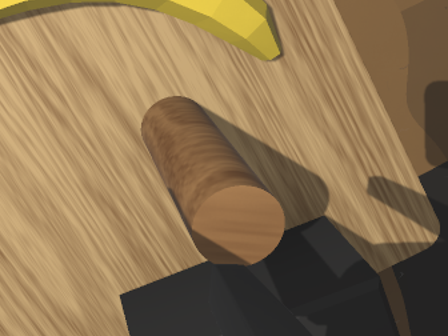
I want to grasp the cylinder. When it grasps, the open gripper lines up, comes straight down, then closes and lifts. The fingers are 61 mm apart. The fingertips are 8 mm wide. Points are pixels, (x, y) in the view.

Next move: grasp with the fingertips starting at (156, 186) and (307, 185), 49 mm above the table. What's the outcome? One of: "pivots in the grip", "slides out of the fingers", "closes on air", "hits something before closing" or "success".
success
